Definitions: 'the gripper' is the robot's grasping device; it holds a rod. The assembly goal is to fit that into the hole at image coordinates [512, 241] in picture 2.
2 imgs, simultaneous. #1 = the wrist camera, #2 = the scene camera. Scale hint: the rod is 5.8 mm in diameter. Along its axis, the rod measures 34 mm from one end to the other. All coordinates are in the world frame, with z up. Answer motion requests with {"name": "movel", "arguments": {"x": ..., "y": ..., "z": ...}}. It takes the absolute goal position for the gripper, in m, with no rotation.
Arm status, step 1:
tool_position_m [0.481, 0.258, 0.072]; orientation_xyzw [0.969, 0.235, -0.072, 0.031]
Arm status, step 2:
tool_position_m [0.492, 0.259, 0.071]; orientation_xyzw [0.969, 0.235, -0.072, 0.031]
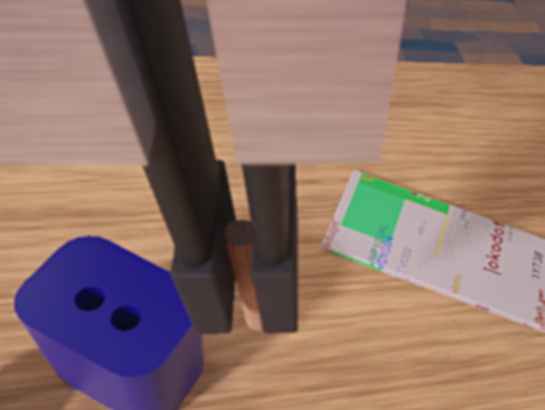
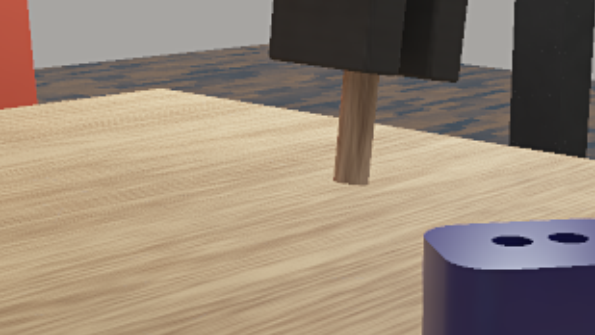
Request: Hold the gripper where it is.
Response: {"name": "movel", "arguments": {"x": 0.492, "y": 0.259, "z": 0.071}}

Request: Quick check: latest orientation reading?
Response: [0.969, 0.235, -0.072, 0.031]

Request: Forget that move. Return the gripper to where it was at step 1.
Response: {"name": "movel", "arguments": {"x": 0.481, "y": 0.258, "z": 0.072}}
